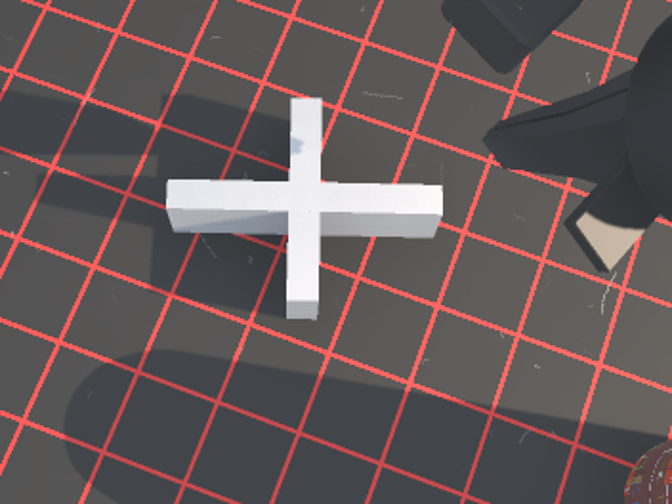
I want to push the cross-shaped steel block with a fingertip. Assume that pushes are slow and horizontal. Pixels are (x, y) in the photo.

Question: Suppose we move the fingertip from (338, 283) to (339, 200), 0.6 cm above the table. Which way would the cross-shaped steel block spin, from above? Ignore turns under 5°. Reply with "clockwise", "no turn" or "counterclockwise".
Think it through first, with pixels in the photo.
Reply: In the photo, it goes mostly up.
The center of mass is at (304, 209). Projected to the push's height, it's at (304, 216).
The push's line passes right of the center of mass.
Pushing up, right of the center of mass, turns it counterclockwise.
Answer: counterclockwise
